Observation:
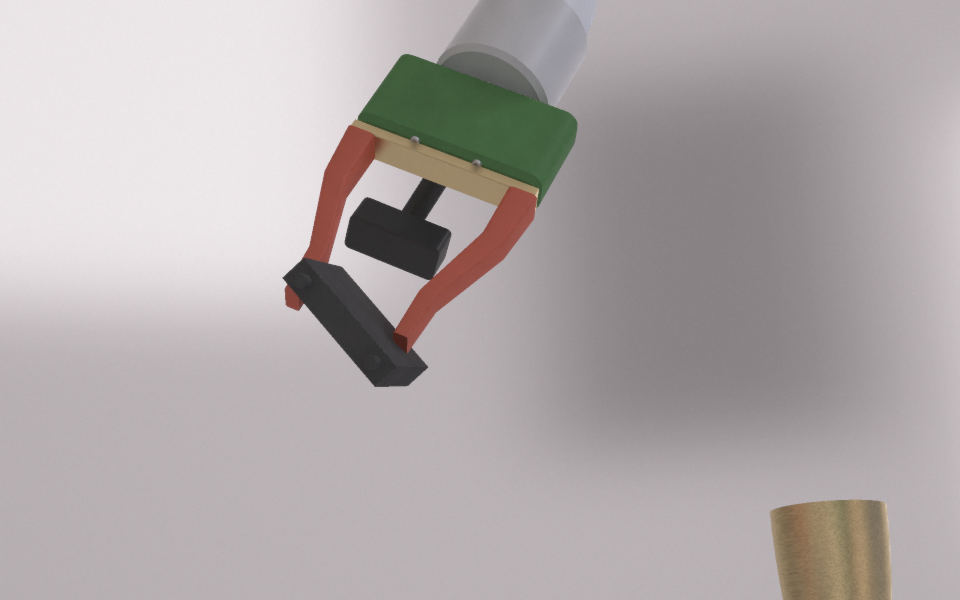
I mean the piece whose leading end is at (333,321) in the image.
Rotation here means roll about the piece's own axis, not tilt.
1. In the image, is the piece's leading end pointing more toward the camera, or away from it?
toward
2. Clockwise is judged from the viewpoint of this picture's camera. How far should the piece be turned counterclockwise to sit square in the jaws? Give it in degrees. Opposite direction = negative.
27
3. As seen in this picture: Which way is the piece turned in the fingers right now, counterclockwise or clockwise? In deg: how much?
27° clockwise
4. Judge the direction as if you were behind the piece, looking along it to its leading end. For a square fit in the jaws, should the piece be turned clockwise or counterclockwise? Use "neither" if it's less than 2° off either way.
clockwise
